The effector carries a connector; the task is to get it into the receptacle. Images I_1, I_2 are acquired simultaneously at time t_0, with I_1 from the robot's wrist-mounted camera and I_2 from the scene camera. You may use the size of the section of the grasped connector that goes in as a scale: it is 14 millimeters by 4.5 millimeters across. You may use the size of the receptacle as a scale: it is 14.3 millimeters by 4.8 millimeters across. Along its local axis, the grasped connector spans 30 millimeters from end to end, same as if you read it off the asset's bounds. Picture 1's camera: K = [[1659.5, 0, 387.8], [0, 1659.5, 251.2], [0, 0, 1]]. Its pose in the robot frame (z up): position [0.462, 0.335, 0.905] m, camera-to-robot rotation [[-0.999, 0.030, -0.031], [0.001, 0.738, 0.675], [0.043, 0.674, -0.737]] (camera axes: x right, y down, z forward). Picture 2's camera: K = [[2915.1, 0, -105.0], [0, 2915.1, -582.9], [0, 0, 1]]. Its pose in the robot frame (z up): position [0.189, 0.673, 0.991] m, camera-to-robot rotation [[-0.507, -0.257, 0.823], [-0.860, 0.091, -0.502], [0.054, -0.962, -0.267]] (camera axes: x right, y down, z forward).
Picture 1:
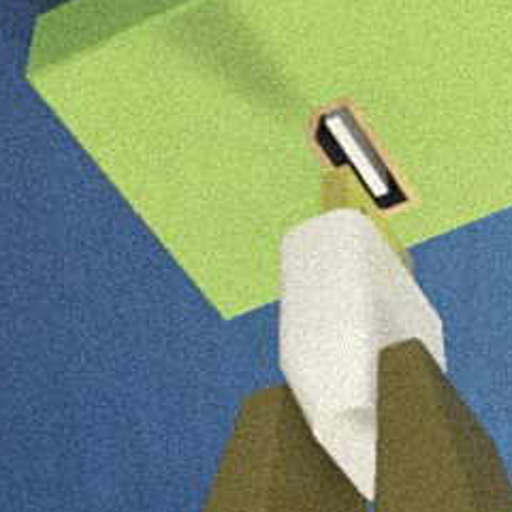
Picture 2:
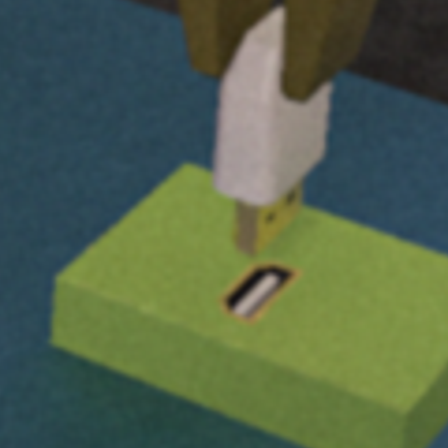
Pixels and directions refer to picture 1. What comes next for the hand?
It's lined up and straight, so slide it straight in.
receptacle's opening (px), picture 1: (357,162)
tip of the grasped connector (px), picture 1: (360,219)
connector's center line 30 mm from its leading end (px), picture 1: (370,453)
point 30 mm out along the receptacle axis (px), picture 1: (367,376)
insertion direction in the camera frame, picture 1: [-0.04, -0.67, 0.74]
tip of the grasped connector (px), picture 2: (262,231)
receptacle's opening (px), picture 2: (256,289)
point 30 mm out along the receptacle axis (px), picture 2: (276,90)
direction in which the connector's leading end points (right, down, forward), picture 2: [-0.05, 0.96, 0.27]
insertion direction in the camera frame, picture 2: [-0.05, 0.96, 0.27]
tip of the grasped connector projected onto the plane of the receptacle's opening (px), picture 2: (256,289)
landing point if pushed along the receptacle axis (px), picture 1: (357,161)
